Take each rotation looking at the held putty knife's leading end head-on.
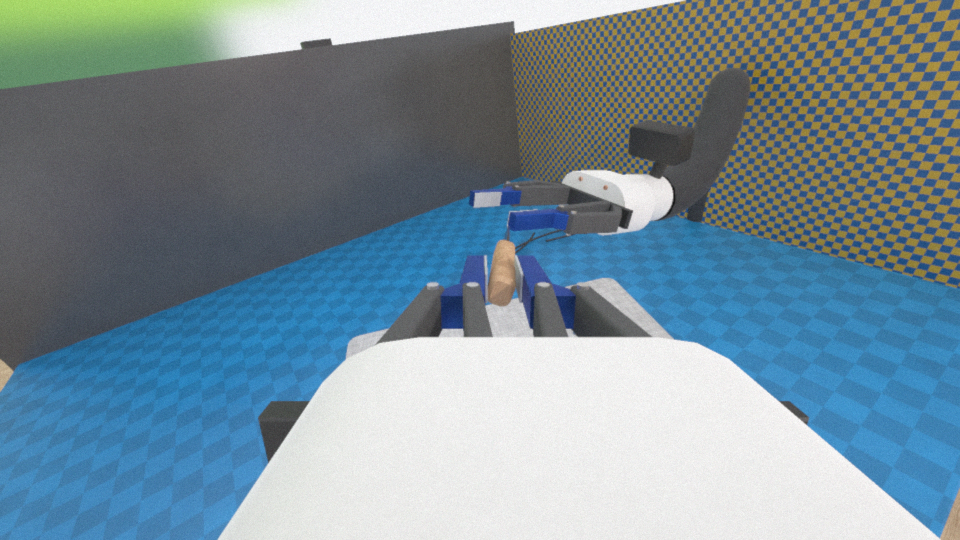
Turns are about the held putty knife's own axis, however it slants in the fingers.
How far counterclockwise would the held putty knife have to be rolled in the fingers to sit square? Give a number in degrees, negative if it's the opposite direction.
-18
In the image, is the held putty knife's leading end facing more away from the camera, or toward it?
Away
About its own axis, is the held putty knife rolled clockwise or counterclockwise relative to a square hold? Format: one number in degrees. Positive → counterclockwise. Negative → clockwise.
18
